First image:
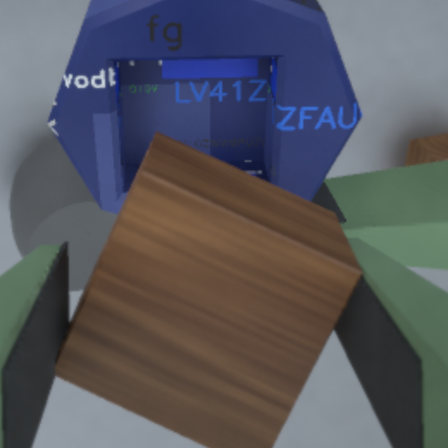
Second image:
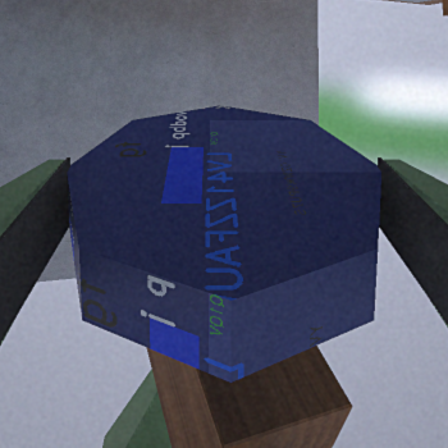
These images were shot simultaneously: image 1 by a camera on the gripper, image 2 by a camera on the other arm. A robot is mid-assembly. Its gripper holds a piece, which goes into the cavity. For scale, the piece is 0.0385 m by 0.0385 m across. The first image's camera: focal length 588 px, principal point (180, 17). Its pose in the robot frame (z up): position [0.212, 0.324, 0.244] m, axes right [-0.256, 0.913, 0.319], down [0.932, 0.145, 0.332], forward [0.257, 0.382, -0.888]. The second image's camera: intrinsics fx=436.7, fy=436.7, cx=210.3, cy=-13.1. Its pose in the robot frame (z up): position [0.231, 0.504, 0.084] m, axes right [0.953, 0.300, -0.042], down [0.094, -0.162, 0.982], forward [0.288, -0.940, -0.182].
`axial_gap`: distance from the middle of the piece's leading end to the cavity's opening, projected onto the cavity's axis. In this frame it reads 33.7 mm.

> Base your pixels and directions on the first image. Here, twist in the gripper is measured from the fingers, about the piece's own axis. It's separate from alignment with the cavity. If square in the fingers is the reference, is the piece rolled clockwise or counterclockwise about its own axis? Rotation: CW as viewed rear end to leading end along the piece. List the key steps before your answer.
Across its leading end, its midline runs from (119, 215) to (290, 294)
Square in the fingers, that would run from (112, 254) to (299, 256)
So it's rolled about 25° clockwise
Answer: clockwise
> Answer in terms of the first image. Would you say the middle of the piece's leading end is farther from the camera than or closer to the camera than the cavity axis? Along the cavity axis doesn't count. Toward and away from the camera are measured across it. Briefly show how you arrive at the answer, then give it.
The first image: leading end at (204, 255), cavity at (196, 132)
The second image: leading end at (254, 341), cavity at (232, 225)
Let g be the gap along the axis, d the offset away from the first image's camera, and s the offset to the right in the first image
s ≈ 0.0 mm
In the first image it looks 24.3 mm out along the axis: 0.57 g + 0.82 d = 24.3
In the second image it looks 27.3 mm out along the axis: 0.81 g + 0.59 s = 27.3
Solving: g = 33.7 mm, d = 6.2 mm
Answer: farther
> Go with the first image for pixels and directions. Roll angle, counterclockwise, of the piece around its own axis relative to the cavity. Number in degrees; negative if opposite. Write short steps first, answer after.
Across its leading end, its midline runs from (119, 215) to (290, 294)
Matched to the cavity, that would run from (112, 253) to (299, 257)
So it's rolled about 25° clockwise
Answer: -25
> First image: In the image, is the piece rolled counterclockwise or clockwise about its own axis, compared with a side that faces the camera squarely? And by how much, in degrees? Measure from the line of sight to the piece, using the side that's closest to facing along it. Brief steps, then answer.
Across its leading end, its midline runs from (119, 215) to (290, 294)
Square to the camera, that would run from (112, 249) to (299, 261)
So it's rolled about 22° clockwise
Answer: 22° clockwise
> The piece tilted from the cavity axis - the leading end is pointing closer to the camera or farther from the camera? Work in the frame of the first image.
farther
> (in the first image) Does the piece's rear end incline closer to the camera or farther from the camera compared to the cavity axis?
closer
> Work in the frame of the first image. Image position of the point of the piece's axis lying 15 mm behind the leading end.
(203, 296)
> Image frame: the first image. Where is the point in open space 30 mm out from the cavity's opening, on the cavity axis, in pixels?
(202, 217)
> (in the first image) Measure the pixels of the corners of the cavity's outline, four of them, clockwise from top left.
(113, 64), (279, 60), (271, 193), (122, 196)
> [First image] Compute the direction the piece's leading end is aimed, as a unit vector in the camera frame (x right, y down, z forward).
[0.06, -0.09, 0.99]
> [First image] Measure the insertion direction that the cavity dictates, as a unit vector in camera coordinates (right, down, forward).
[-0.01, -0.40, 0.92]
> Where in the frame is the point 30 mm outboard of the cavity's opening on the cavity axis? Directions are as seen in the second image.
(231, 327)
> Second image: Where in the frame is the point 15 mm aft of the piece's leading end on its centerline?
(236, 382)
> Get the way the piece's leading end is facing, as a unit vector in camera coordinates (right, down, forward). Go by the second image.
[0.31, -0.93, -0.19]
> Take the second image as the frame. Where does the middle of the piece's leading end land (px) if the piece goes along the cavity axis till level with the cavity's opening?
(256, 226)
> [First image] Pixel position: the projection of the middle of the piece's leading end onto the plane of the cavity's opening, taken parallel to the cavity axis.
(198, 153)
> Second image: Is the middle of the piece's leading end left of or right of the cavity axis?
right
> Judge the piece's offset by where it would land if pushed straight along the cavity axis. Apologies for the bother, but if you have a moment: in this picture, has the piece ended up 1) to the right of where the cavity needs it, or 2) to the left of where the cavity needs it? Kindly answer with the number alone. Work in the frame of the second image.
1
